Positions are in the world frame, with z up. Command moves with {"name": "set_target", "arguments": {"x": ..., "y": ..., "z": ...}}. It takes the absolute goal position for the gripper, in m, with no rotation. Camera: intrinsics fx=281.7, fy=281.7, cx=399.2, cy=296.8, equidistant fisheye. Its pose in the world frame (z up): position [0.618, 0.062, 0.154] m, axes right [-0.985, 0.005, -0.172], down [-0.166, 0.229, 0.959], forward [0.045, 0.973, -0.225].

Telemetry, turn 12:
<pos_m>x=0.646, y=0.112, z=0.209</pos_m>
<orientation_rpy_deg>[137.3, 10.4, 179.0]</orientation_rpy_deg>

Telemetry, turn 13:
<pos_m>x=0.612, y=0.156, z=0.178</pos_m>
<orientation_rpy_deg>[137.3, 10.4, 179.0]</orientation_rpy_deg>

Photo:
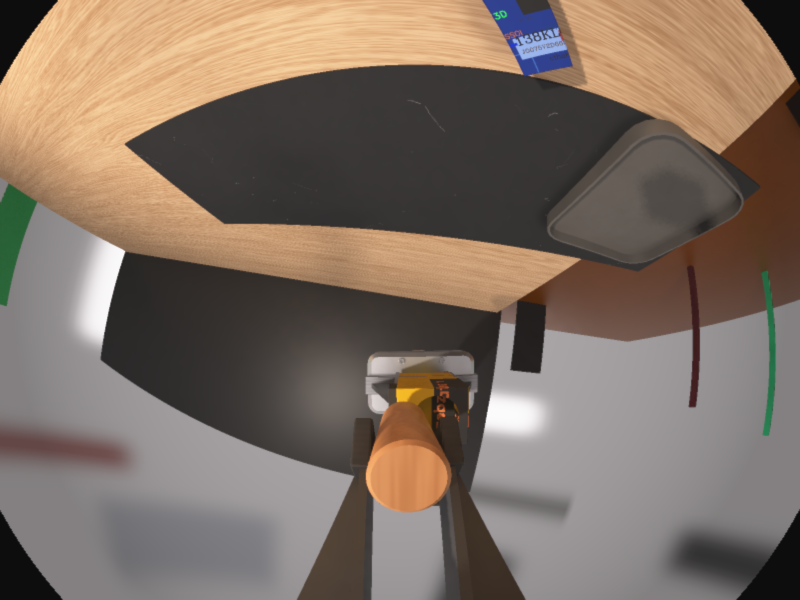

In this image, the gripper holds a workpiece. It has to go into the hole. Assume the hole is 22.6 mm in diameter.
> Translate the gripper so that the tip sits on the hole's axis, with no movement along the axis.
{"name": "set_target", "arguments": {"x": 0.596, "y": 0.156, "z": 0.176}}
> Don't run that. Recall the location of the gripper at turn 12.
x=0.646, y=0.112, z=0.209
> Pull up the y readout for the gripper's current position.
0.156 m
